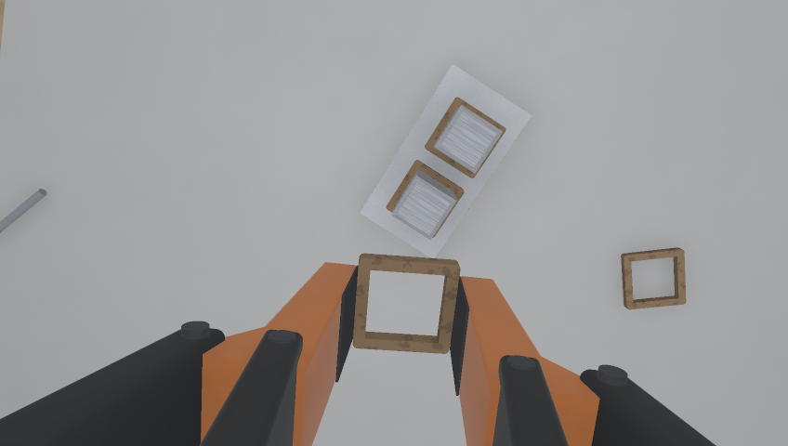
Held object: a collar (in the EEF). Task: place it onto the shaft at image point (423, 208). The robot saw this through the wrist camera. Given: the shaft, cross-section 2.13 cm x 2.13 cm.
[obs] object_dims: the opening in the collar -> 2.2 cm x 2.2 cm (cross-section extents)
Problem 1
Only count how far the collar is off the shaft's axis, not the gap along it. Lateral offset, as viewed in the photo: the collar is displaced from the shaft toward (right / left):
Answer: Left
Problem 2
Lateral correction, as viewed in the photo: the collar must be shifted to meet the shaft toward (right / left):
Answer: Right
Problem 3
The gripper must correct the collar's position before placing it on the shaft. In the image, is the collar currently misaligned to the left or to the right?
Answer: To the left
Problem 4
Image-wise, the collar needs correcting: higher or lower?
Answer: Higher
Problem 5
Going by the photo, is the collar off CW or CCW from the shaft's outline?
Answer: It's off 26.9° CCW.
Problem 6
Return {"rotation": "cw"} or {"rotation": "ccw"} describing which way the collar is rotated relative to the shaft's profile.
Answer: {"rotation": "ccw"}
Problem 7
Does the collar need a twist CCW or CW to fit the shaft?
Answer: It needs a 26.9° twist CW.
